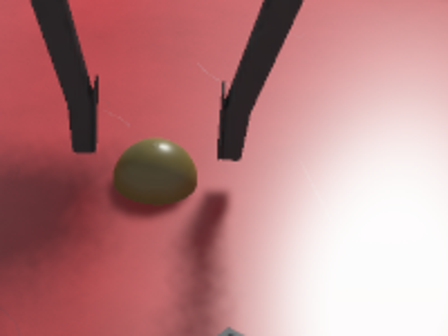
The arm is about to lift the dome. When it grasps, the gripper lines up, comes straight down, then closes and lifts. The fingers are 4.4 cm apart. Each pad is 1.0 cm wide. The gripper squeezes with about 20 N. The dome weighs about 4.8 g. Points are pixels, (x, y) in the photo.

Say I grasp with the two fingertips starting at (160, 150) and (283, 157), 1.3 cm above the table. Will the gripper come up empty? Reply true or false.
true
